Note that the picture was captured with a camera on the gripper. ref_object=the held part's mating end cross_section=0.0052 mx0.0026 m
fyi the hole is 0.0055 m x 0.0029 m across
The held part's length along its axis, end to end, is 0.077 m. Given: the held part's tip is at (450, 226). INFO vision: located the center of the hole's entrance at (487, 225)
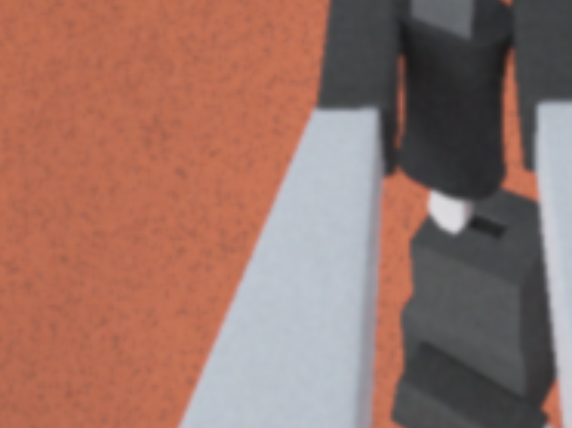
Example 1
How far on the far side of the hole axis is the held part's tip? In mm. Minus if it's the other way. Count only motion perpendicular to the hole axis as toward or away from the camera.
-8
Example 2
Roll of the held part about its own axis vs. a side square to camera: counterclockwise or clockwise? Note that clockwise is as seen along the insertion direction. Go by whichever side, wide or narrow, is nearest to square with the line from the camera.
clockwise
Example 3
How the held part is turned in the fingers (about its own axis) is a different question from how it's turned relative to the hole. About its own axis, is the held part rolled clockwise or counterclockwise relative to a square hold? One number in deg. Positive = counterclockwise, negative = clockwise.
-31
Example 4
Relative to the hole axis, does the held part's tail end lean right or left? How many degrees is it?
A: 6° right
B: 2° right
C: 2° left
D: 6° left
B
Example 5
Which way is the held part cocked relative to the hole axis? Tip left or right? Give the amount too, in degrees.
left, 2°
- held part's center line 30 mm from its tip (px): (454, 61)
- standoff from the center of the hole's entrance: 9 mm
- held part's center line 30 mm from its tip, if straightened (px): (444, 59)
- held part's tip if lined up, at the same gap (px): (487, 184)
